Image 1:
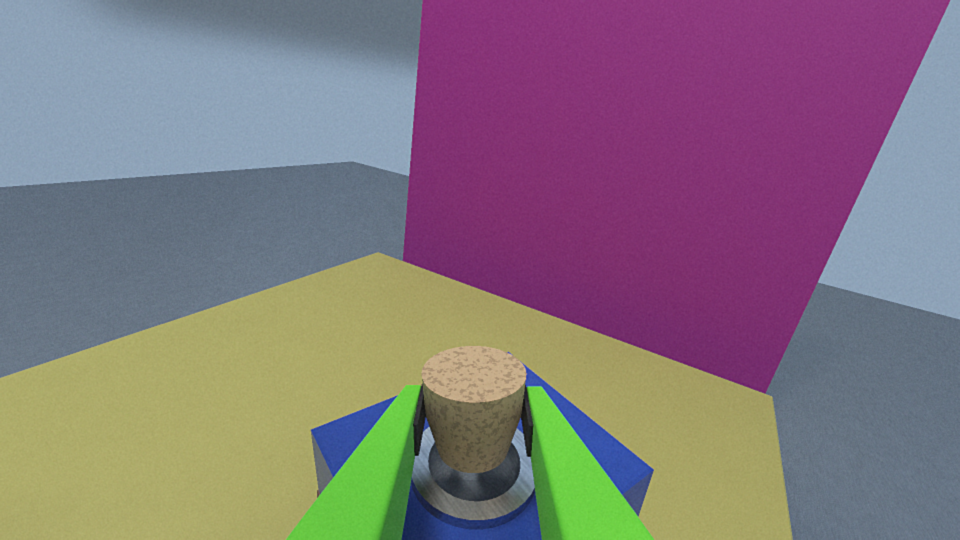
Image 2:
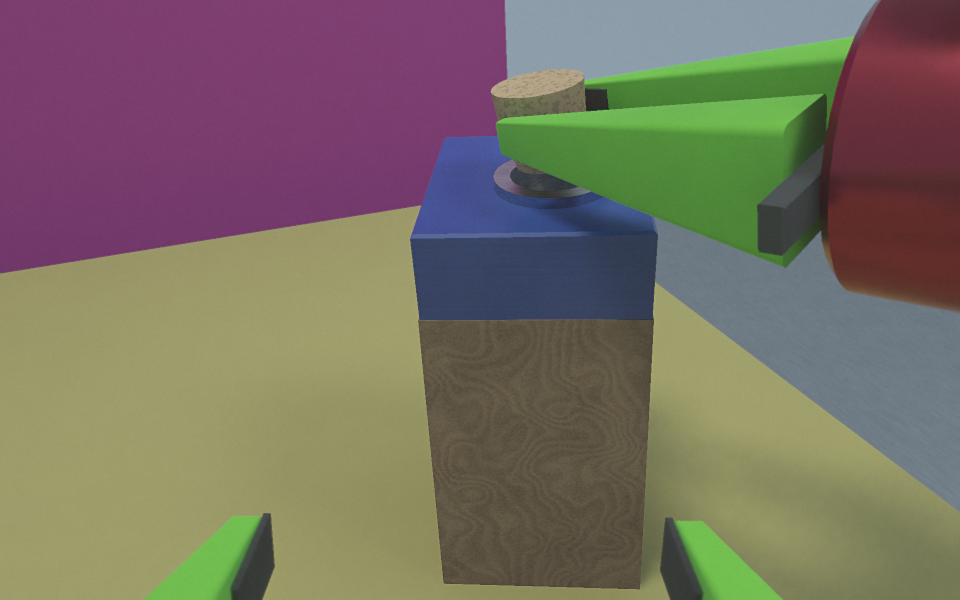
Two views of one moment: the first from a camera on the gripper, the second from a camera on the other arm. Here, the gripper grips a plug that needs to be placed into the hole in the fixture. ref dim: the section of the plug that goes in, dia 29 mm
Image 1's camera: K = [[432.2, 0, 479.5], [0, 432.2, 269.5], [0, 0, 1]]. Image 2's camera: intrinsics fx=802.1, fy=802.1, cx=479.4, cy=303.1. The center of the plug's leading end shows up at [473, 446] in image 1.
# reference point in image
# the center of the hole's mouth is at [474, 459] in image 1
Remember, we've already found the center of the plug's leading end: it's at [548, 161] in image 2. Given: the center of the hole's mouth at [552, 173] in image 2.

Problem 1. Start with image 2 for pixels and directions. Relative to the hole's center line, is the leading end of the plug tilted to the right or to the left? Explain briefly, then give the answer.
Leading end at [548, 161]
20 mm back along its center line: [540, 104]
If it were straight, that would be at [547, 104]
The difference has a component of 7.5 px to the left
At about 3.04 px/mm, that's 7.5 / 3.04 = 2.5 mm
Its rear end leans asin(2.5 / 20) = 7° that way, so its leading end points to the right
Final answer: right
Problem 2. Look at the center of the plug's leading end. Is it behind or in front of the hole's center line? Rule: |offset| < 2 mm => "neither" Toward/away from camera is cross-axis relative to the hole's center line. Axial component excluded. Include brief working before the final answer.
Image 2: leading end at [548, 161], hole at [552, 173]
Image 1: leading end at [473, 446], hole at [474, 459]
Let g be the gap along the axis, d the offset away from image 2's camera, and s the offset to the right in image 2
s ≈ -1.1 mm
In image 2 it looks 4.2 mm out along the axis: 0.92 g + 0.38 d = 4.2
In image 1 it looks -0.8 mm across the axis (right is positive): 0.77 d + 0.64 s = -0.8
Solving: g = 4.6 mm, d = -0.1 mm
Final answer: neither
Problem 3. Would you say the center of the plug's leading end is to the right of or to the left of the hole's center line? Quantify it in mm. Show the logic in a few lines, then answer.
Leading end at [548, 161], hole at [552, 173]
Gap along the axis ≈ 4.6 mm
Pushed straight in, it lands at [548, 174]
Its miss has a component of 3.3 px to the left
Scale that way ≈ 2.9 px/mm
Offset = 3.3 / 2.9 = 1.1 mm
Final answer: 1.1 mm left
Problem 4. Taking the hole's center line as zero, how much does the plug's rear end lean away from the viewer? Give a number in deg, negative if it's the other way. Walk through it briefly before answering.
If it were straight, the plug would be seen about 68° from end-on
It's seen about 70° from end-on
Its rear end leans 70 - 68 = 2° away from the viewer, so its leading end points toward the viewer
Final answer: 2
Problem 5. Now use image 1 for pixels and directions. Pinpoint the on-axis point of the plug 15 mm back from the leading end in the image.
[473, 406]
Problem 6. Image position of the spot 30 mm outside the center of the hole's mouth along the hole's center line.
[481, 384]
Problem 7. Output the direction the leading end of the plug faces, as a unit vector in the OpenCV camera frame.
[-0.02, 0.95, 0.31]
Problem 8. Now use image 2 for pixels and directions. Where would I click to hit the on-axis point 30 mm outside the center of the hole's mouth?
[551, 87]
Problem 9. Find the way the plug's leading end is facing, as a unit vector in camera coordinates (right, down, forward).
[0.18, 0.86, 0.48]
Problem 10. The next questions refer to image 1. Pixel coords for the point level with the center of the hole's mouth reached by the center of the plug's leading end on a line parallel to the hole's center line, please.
[472, 457]
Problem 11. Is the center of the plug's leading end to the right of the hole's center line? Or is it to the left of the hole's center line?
left
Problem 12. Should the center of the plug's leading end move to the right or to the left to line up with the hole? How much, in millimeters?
0.8 mm right
